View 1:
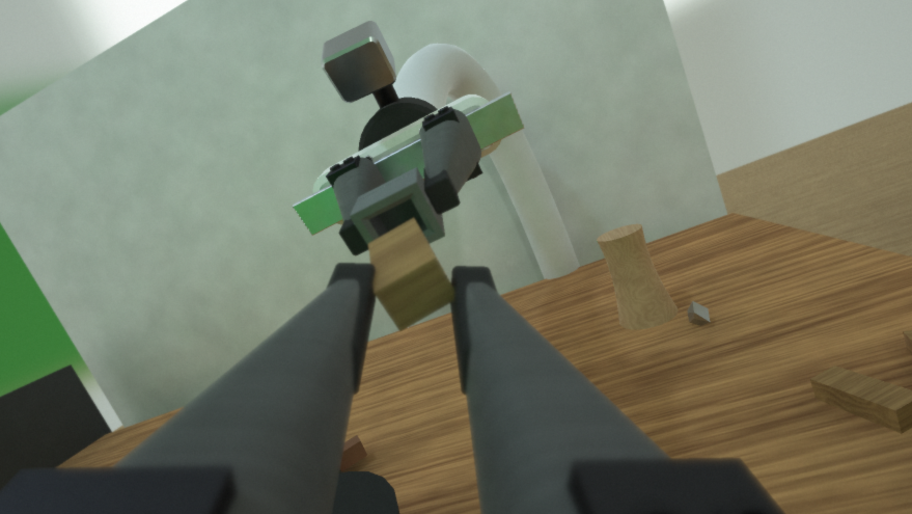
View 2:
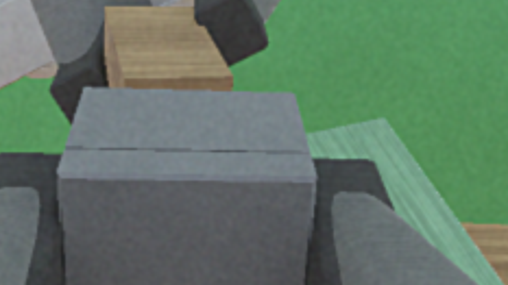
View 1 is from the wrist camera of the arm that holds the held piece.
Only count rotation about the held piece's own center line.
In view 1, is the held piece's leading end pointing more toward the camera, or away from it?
away
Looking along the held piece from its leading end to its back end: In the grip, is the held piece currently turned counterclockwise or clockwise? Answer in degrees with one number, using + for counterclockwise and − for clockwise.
-30.7
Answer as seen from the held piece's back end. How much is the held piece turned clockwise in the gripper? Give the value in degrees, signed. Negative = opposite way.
-30.7
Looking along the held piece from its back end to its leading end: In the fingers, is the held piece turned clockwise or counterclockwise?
counterclockwise
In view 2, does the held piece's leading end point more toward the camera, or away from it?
toward
